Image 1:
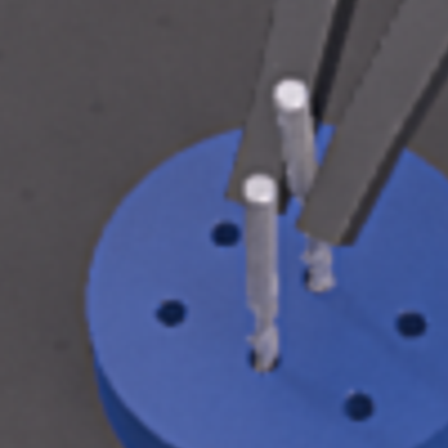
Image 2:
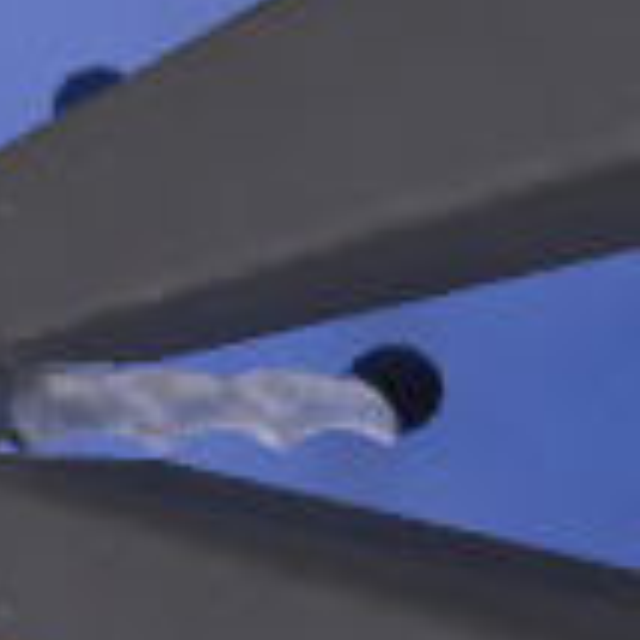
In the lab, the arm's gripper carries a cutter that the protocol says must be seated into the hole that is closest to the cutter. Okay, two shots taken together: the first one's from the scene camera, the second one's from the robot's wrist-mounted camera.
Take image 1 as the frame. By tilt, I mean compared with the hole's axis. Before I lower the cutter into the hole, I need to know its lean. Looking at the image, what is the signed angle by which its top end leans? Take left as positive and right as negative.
4°
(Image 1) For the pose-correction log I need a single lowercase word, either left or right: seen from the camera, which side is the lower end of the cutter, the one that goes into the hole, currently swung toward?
right
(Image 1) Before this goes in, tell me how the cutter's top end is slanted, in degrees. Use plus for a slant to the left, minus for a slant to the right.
+4°
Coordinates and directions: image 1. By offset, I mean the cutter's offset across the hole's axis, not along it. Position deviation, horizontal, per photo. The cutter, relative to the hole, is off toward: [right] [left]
Right
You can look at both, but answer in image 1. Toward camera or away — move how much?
1.6 mm away from the camera.
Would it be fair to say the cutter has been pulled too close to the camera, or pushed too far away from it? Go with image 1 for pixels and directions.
pulled
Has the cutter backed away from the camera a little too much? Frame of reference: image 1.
No
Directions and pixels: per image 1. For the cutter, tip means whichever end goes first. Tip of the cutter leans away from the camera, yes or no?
Yes
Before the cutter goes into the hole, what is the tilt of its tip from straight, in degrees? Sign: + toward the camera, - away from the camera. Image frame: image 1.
-7°
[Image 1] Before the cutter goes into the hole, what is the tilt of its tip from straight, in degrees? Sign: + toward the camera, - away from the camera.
-7°
